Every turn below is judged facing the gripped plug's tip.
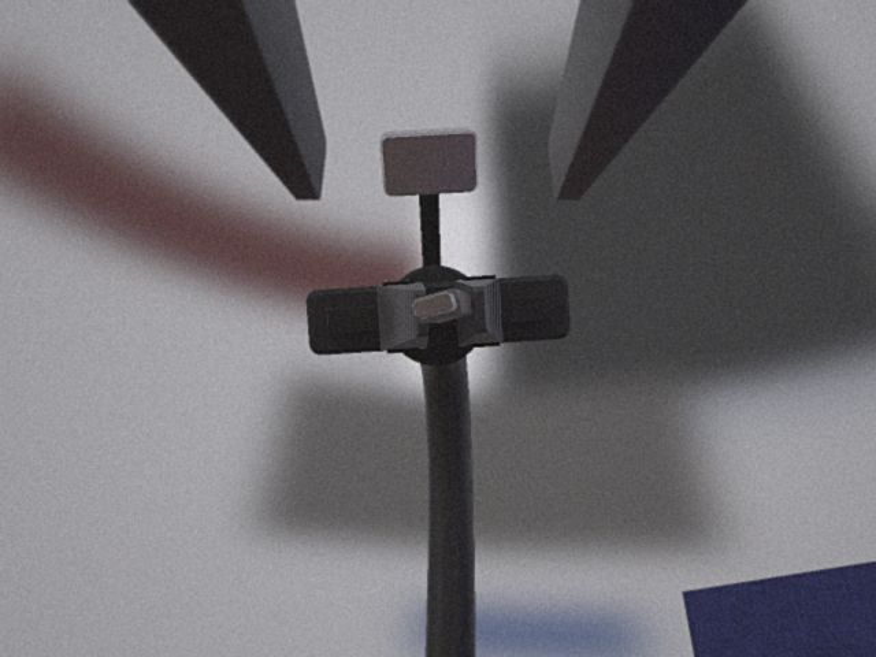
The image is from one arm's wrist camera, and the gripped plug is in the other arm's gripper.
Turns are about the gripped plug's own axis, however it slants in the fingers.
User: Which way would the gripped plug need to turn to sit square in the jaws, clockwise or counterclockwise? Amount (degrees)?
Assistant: Clockwise, 11 degrees
